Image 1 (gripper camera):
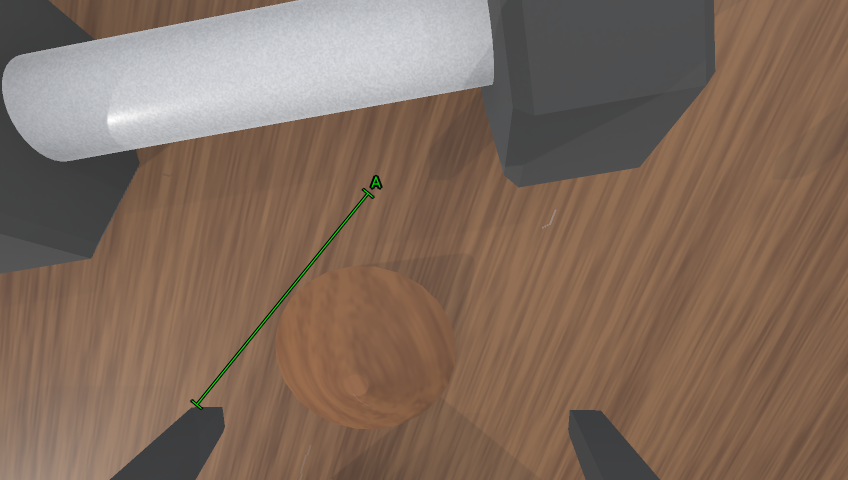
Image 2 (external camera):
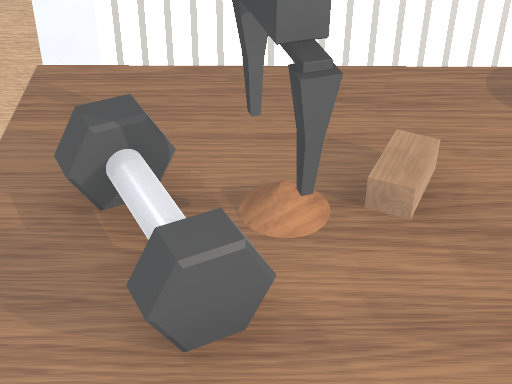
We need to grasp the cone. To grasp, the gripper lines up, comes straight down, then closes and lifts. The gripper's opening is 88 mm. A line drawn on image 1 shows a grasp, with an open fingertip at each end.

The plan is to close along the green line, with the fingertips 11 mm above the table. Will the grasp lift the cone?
No.
